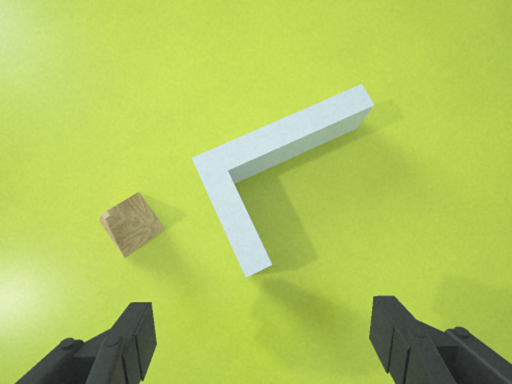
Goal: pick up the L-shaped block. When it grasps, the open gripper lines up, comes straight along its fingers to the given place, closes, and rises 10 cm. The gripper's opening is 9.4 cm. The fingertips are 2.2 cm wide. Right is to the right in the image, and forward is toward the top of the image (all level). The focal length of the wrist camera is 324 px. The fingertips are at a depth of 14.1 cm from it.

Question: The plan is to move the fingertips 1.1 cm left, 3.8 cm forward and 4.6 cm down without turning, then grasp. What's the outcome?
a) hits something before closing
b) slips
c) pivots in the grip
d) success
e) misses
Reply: d

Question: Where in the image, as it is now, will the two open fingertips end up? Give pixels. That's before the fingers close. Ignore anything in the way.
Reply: [163, 242] and [320, 238]

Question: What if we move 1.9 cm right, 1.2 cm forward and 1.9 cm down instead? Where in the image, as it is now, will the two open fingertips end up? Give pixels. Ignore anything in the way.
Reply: [205, 290] and [392, 285]

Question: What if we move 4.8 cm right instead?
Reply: [265, 323] and [479, 317]

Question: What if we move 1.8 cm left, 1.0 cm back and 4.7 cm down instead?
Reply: [144, 328] and [310, 323]
